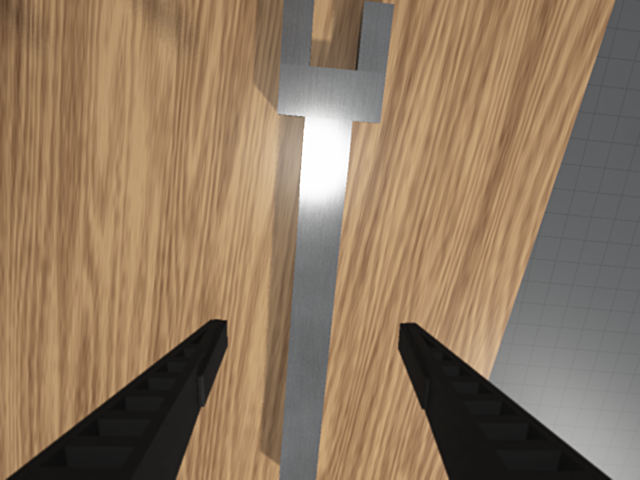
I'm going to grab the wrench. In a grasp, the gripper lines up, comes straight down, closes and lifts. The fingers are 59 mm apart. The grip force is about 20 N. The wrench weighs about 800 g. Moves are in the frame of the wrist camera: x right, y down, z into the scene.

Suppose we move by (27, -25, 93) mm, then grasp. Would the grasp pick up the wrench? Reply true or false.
false
